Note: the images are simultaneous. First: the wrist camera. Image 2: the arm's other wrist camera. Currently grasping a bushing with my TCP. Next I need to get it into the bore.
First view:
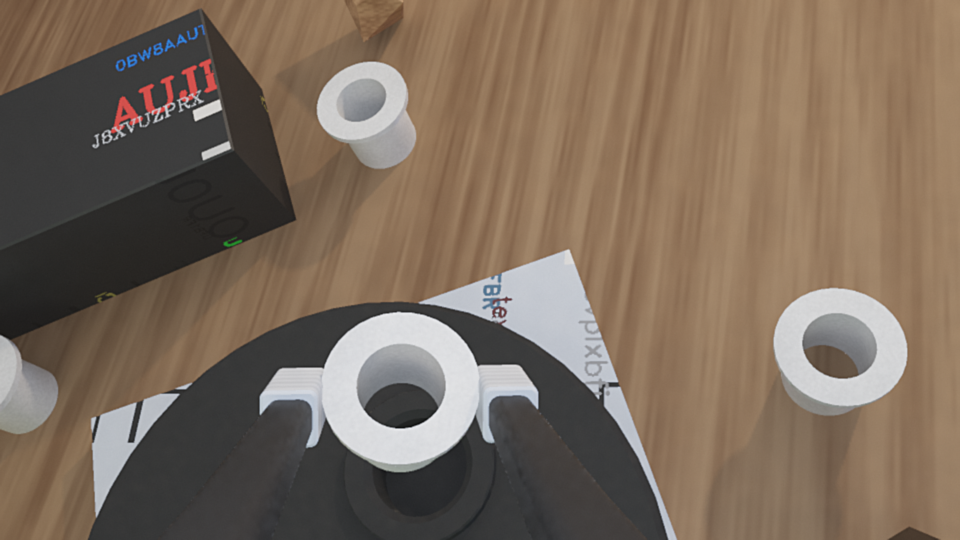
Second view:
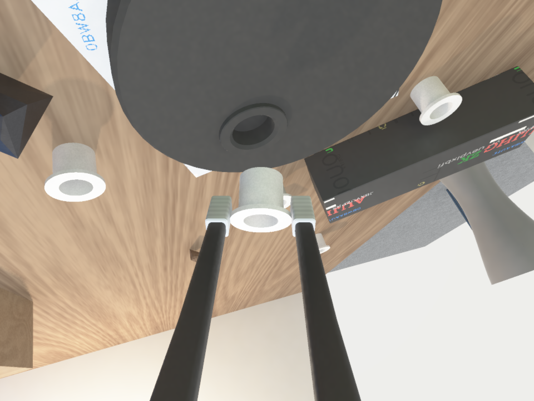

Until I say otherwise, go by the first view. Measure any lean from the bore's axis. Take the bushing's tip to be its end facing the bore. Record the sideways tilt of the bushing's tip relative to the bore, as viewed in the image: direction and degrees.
Left, 18°
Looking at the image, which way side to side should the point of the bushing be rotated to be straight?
Right
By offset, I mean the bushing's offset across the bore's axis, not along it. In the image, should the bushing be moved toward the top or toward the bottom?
Bottom
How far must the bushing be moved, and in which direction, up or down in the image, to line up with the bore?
3.5 mm down
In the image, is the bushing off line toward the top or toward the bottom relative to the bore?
Toward the top
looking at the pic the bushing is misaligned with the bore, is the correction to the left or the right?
to the left
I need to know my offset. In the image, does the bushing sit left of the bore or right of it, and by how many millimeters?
Right of it, 3.7 mm
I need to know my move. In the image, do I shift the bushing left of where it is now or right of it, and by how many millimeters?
Left of it, 3.7 mm
